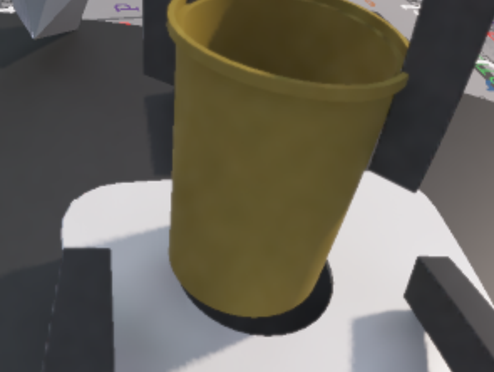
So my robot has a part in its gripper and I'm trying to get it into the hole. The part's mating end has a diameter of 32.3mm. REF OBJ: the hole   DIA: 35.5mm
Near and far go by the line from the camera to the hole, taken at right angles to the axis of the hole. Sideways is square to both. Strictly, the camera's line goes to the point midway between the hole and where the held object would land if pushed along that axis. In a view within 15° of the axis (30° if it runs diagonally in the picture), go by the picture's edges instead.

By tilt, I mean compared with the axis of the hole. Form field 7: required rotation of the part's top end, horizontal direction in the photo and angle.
Right, 2°

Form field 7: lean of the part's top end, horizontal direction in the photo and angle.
Left, 2°

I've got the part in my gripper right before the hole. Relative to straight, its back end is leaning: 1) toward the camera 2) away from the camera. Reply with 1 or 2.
2
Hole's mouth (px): [256, 267]
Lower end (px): [244, 256]
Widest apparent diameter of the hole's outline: 162 px
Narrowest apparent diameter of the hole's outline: 121 px
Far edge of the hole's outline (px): [272, 214]
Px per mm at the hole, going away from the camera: 3.4
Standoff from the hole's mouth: 3.0 mm
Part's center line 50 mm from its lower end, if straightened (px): [302, 46]
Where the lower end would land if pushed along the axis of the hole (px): [241, 265]
